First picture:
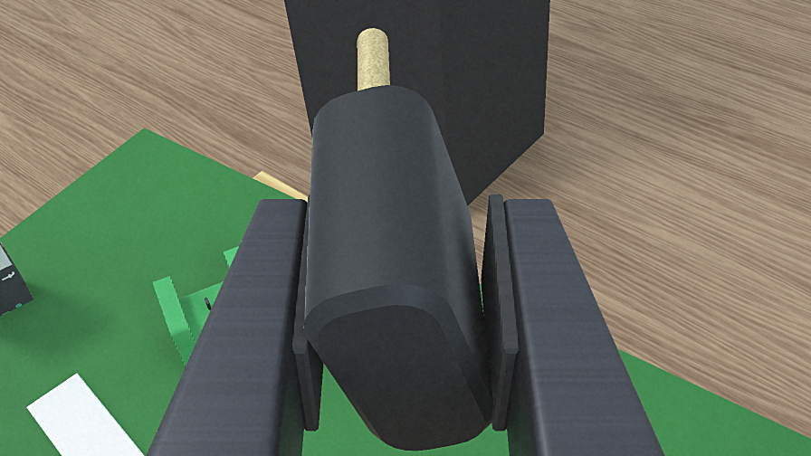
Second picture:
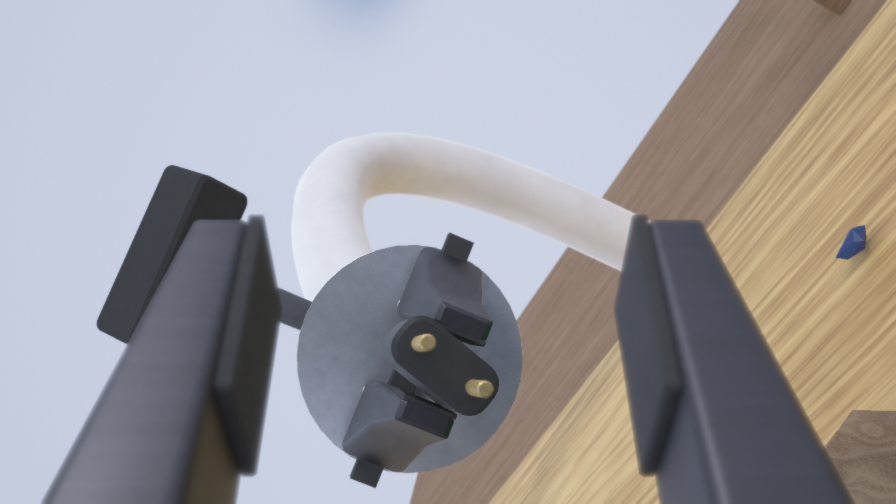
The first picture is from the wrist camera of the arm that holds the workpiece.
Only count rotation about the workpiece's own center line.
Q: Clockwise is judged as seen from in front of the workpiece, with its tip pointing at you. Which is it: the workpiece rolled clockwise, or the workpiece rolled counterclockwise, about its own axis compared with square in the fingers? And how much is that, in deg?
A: clockwise, 16.9 deg

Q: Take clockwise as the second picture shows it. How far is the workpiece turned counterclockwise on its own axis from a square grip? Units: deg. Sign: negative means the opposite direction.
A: -16.9
